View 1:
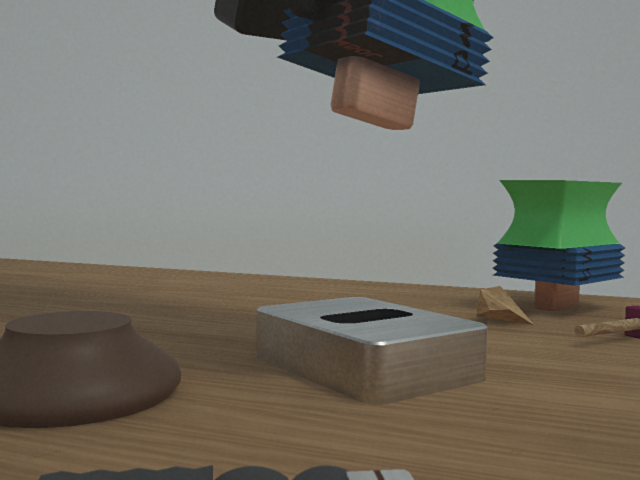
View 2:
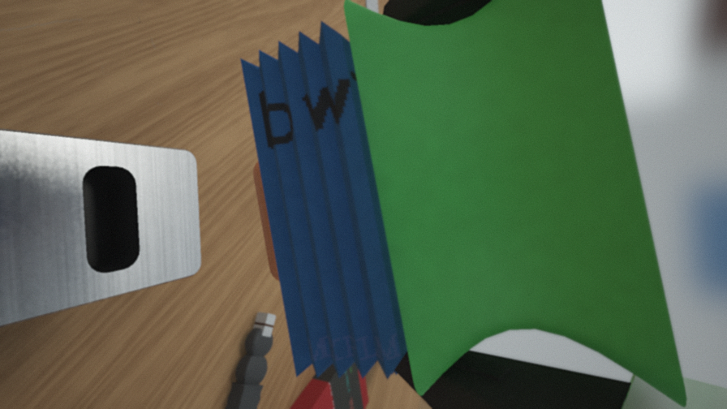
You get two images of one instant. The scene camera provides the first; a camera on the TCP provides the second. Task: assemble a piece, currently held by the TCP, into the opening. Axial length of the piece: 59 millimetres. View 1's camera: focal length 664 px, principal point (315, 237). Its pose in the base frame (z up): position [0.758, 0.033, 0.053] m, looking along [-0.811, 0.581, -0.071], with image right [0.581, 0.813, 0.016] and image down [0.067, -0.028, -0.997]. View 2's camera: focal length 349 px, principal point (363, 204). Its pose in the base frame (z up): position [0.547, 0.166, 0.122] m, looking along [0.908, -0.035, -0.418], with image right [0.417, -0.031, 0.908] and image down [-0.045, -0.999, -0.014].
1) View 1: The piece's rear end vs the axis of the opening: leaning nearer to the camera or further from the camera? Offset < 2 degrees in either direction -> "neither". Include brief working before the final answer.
If it were straight, the piece would be seen about 96° from end-on
It's seen about 102° from end-on
Its rear end leans 102 - 96 = 6° further from the camera, so its tip points nearer to the camera
Final answer: further
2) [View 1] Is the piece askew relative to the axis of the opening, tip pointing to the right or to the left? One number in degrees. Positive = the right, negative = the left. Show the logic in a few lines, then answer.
Tip at (371, 119)
30 mm back along its center line: (387, 19)
If it were straight, that would be at (374, 15)
The difference has a component of 13.9 px to the right
At about 3.43 px/mm, that's 13.9 / 3.43 = 4.1 mm
Its rear end leans asin(4.1 / 30) = 8° that way, so its tip points to the left
Final answer: -8
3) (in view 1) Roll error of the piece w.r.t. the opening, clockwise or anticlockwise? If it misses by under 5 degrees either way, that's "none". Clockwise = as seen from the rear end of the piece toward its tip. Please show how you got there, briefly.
Across its tip, its midline runs from (337, 108) to (403, 129)
Matched to the opening, that would run from (337, 108) to (403, 129)
So it's rolled about 0°
Final answer: none
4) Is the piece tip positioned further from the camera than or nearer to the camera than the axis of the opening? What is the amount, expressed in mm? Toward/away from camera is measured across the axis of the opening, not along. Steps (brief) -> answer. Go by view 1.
View 1: tip at (371, 119), opening at (367, 315)
View 2: tip at (277, 219), opening at (113, 218)
Let g be the gap along the axis, d the offset away from view 1's camera, and s the offset to the right in view 1
s ≈ 0.0 mm
In view 1 it looks 57.2 mm out along the axis: 0.98 g + 0.19 d = 57.2
In view 2 it looks 28.8 mm out along the axis: 0.49 g - 0.71 d + 0.5 s = 28.8
Solving: g = 58.4 mm, d = -0.2 mm
Final answer: nearer, 0.2 mm
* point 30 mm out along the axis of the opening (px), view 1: (369, 215)
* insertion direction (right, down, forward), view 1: [-0.02, 1.00, 0.07]
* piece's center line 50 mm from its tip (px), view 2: (531, 167)
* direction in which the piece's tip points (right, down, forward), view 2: [-0.90, 0.18, 0.41]
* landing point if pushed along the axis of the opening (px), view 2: (113, 218)
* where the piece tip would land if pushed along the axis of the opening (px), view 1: (367, 315)
